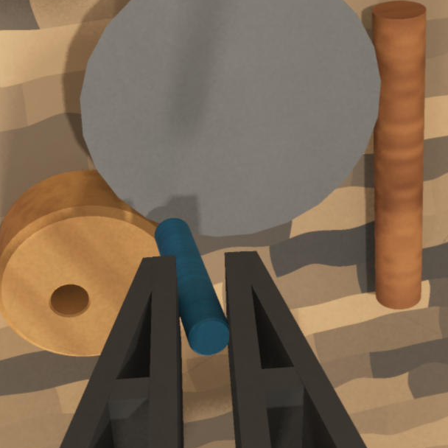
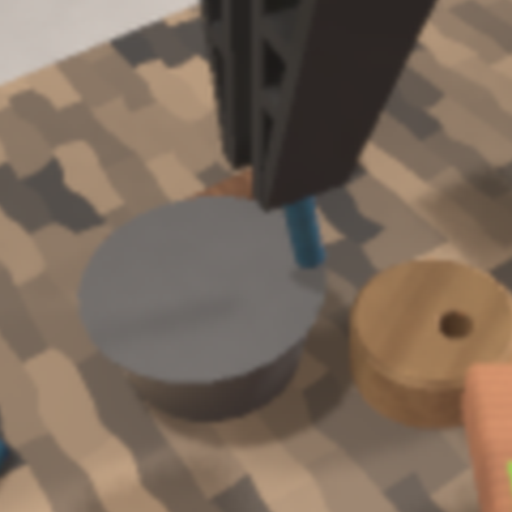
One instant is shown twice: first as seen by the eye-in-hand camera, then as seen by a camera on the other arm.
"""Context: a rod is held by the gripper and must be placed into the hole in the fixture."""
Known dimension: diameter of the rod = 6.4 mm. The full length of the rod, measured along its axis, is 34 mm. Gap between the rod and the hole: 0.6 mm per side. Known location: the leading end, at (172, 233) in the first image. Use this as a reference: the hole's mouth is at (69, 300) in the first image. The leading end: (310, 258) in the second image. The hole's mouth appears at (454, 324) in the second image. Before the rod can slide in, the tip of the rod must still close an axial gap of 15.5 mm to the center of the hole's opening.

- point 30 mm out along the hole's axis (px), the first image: (70, 403)
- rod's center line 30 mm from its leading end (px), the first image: (204, 322)
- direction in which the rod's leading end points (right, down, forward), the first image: [-0.27, -0.38, 0.88]
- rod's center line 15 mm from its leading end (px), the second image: (298, 206)
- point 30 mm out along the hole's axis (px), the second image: (464, 225)
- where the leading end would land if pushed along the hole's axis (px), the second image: (313, 307)
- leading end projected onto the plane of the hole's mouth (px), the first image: (163, 190)

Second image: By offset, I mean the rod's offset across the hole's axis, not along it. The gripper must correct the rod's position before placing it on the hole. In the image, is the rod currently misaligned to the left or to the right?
To the left

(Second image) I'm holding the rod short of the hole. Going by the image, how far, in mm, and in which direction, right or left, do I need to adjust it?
31 mm, right

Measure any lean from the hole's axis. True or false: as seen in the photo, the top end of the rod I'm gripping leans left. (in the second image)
True

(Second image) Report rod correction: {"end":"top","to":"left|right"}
{"end":"top","to":"right"}

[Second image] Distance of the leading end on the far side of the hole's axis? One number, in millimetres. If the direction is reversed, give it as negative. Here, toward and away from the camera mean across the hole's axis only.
4

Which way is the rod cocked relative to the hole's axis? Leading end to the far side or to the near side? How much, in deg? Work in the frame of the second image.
0 deg
